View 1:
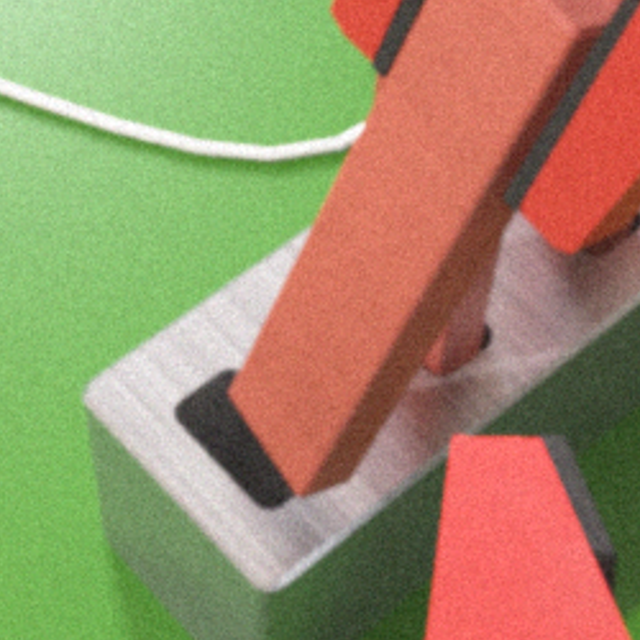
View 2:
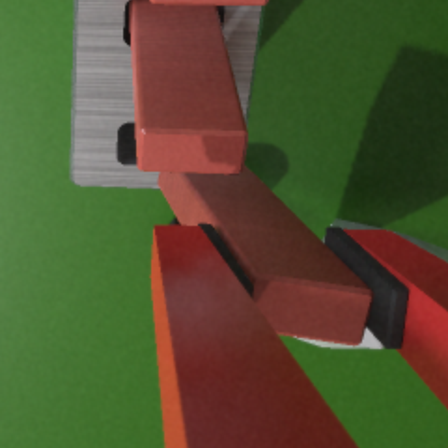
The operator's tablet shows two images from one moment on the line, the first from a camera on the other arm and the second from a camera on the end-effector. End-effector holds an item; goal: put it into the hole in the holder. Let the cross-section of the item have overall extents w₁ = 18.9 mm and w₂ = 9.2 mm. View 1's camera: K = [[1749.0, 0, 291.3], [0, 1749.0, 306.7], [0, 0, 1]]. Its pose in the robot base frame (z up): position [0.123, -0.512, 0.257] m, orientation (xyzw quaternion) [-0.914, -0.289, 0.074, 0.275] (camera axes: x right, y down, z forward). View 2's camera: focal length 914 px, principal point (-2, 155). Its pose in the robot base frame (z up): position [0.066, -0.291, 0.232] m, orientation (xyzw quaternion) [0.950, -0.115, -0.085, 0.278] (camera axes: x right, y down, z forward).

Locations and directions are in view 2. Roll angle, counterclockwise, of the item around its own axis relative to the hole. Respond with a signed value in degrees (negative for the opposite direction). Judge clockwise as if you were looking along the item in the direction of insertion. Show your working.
Across its tip, its midline runs from (196, 188) to (202, 157)
Matched to the hole, that would run from (198, 188) to (200, 156)
So it's rolled about 9° clockwise
Answer: -9

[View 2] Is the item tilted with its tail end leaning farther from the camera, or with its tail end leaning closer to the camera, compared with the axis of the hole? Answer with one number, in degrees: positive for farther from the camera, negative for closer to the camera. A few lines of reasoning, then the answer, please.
Tip at (199, 173)
50 mm back along its center line: (253, 242)
If it were straight, that would be at (222, 321)
The difference has a component of 64.7 px closer to the camera
At about 4.08 px/mm, that's 64.7 / 4.08 = 15.9 mm
Its tail end leans asin(15.9 / 50) = 19° that way, so its tip points farther from the camera
Answer: -19

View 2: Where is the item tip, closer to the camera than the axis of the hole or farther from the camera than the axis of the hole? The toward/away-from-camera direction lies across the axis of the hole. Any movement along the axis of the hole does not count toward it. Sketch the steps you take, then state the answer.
View 2: tip at (199, 173), hole at (162, 145)
View 1: tip at (287, 438), hole at (249, 437)
Let g be the gap along the axis, d the offset away from view 2's camera, and s the offset to the right in view 2
s ≈ 7.9 mm
In view 2 it looks 7.3 mm out along the axis: 0.54 g + 0.84 d - 0.03 s = 7.3
In view 1 it looks 0.0 mm out along the axis: 0.48 g - 0.69 d - 0.55 s = 0.0
Solving: g = 11.4 mm, d = 1.6 mm
Answer: Farther

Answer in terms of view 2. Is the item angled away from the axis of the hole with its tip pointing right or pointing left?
Left

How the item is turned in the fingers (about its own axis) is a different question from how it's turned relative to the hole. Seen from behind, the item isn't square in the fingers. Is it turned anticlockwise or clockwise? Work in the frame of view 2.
clockwise

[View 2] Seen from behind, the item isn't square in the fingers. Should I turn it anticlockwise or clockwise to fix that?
anticlockwise
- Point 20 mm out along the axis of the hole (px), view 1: (250, 364)
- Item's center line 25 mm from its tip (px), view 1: (354, 319)
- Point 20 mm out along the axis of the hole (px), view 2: (167, 192)
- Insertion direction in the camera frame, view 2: [0.10, -0.55, 0.83]
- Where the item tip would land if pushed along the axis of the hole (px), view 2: (195, 147)
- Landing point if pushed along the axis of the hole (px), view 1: (286, 477)

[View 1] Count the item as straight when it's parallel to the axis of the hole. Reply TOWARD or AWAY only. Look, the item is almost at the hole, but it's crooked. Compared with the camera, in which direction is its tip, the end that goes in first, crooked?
TOWARD

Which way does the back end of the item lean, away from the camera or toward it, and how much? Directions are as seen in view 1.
Away from the camera, 10 degrees.
